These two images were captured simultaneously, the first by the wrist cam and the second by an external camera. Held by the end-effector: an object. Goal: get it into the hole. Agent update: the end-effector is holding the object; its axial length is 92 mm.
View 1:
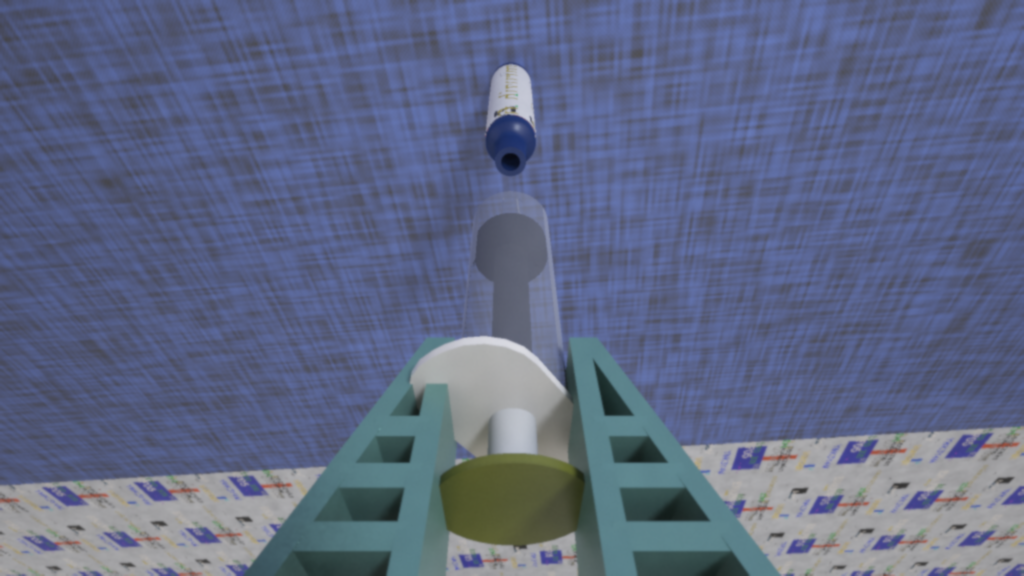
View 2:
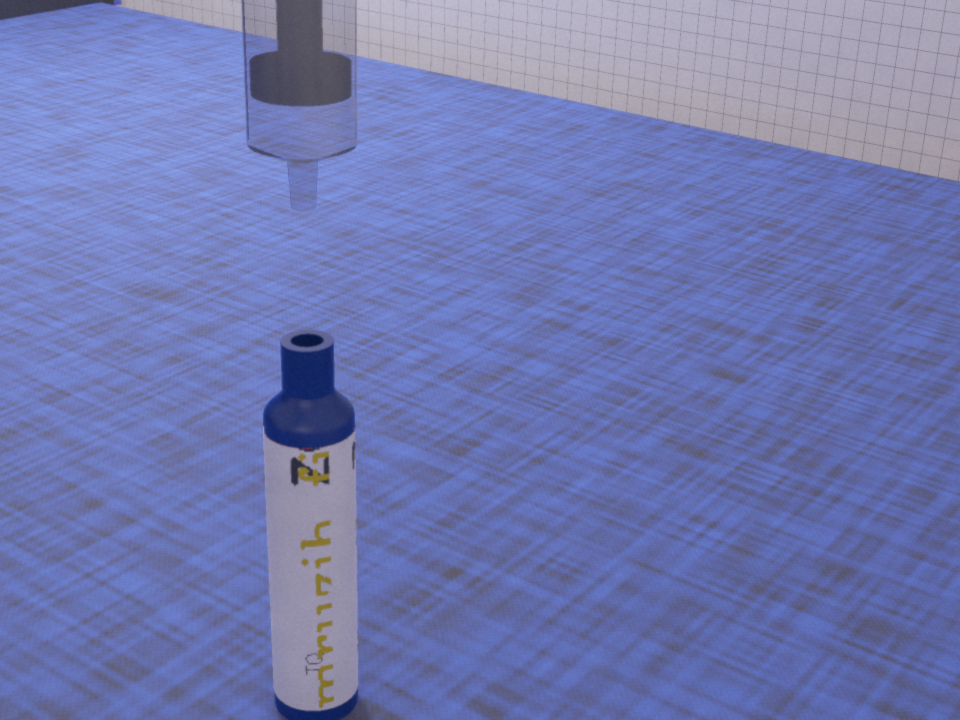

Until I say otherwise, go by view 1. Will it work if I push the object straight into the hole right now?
Yes. It's lined up and straight, so slide it straight in.
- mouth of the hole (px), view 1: (510, 162)
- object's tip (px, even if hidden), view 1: (510, 202)
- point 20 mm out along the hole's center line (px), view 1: (510, 190)
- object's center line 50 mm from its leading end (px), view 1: (511, 317)
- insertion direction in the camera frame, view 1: [0.00, -0.63, 0.78]
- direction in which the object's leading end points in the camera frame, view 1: [-0.01, -0.63, 0.78]
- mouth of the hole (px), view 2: (307, 340)
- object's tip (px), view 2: (303, 207)
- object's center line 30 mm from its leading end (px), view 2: (300, 48)
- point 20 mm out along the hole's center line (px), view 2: (304, 244)
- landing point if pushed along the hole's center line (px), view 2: (307, 340)
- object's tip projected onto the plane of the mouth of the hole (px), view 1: (510, 162)
